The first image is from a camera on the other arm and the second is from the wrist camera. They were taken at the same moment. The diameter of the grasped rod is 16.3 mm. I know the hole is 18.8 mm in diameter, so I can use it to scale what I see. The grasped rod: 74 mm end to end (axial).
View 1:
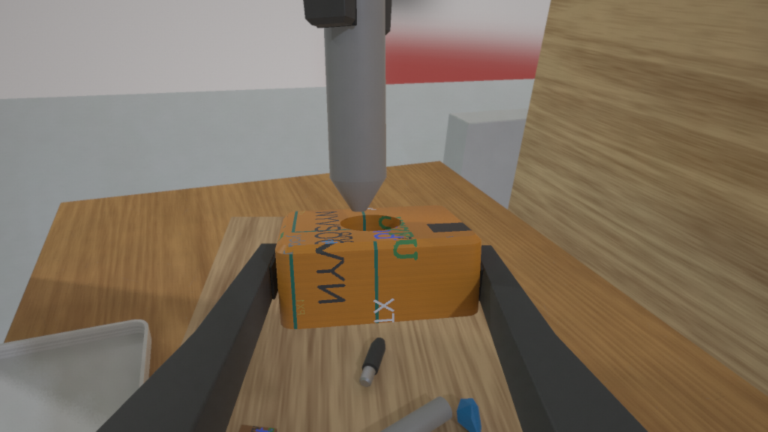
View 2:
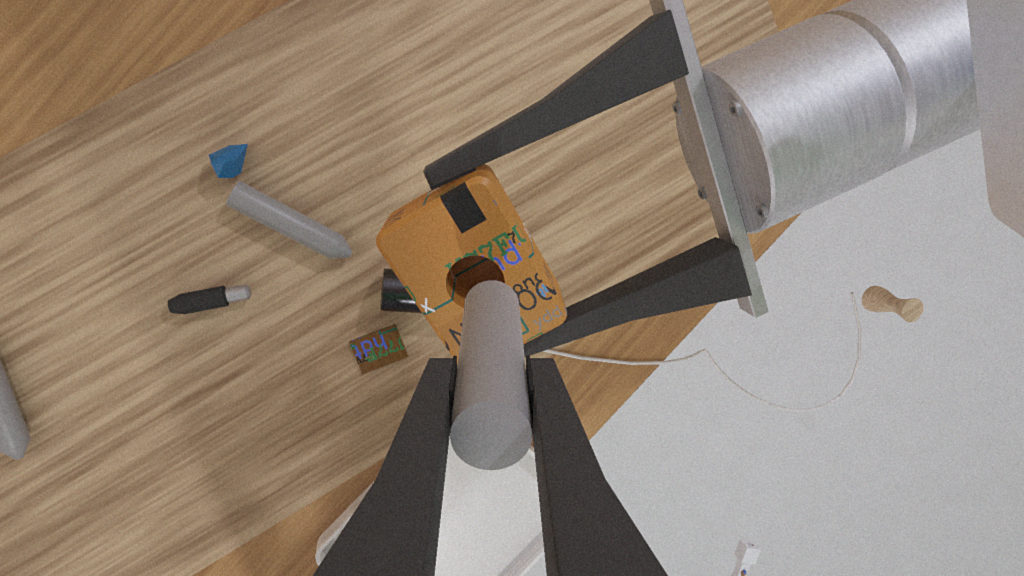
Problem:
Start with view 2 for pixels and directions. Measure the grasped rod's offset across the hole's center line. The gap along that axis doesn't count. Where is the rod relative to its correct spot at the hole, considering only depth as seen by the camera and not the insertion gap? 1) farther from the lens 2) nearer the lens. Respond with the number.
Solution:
1
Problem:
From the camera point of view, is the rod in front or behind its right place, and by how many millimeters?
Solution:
Behind, 1.2 mm
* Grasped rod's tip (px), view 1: (359, 210)
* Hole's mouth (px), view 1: (370, 222)
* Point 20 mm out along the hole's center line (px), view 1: (369, 156)
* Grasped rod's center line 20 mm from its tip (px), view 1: (357, 141)
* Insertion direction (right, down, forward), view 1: [0.01, 0.97, 0.25]
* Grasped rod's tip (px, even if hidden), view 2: (491, 293)
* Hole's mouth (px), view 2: (475, 283)
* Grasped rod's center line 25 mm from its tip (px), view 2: (491, 328)
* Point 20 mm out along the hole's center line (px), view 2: (473, 308)
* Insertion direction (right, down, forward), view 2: [-0.02, -0.37, 0.93]
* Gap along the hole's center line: 5.0 mm
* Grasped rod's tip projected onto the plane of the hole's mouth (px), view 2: (491, 287)
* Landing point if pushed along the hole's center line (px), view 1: (359, 226)
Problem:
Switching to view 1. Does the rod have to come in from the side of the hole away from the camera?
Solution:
No
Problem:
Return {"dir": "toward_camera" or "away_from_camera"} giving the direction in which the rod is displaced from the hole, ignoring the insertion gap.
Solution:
{"dir": "toward_camera"}
